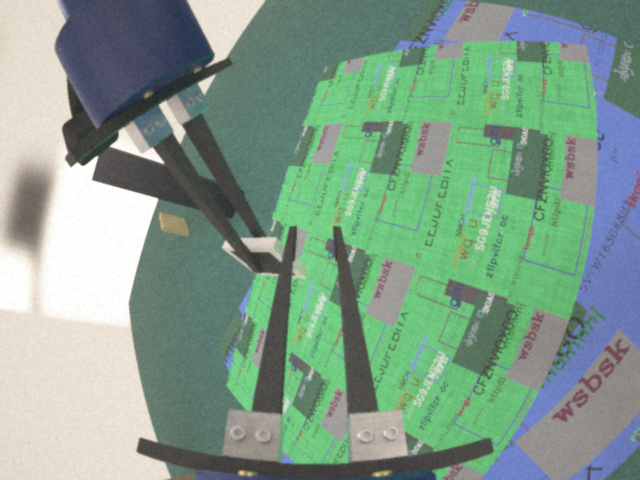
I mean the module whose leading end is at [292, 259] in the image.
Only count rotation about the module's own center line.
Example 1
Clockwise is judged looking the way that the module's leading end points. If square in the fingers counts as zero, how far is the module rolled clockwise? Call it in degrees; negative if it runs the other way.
13
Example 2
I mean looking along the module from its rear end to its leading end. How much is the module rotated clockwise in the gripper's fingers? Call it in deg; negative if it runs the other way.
13
